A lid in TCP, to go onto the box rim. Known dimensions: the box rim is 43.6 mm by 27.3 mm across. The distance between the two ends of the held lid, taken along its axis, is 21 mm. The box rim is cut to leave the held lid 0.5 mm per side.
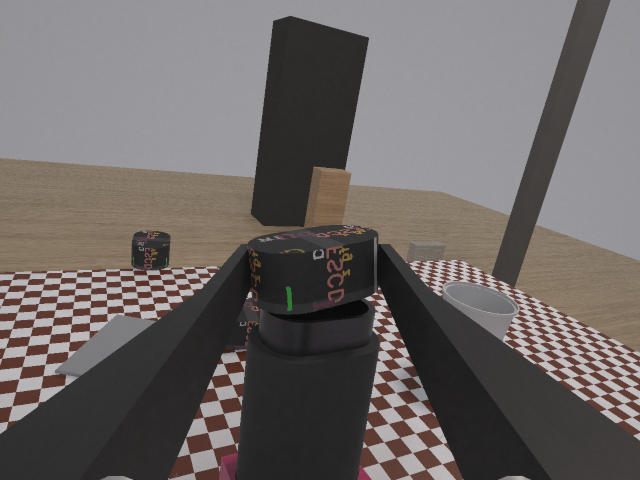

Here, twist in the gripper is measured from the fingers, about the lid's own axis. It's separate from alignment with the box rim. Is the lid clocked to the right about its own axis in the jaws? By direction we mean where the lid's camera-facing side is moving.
yes
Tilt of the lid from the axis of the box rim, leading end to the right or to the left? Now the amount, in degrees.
right, 9 degrees
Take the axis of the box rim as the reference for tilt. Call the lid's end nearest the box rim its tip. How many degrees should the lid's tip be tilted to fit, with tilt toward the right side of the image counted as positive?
-9°
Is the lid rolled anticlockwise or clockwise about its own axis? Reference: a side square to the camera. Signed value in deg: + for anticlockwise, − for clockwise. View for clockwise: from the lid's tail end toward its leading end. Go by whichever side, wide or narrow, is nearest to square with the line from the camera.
28
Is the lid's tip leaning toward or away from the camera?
It's leaning away from the camera.
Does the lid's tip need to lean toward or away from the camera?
It needs to lean toward the camera.
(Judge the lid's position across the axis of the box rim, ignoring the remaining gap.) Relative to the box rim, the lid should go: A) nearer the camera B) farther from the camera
A
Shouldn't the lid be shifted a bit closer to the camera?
Yes
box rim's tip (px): (319,304)
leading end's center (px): (316,291)
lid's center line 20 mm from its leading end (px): (314,240)
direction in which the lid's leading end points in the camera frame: [0.04, 0.97, 0.24]
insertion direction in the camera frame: [-0.12, 0.97, 0.22]
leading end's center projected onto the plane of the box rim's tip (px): (315,301)
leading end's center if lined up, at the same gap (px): (321,294)
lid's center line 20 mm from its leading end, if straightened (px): (323,240)
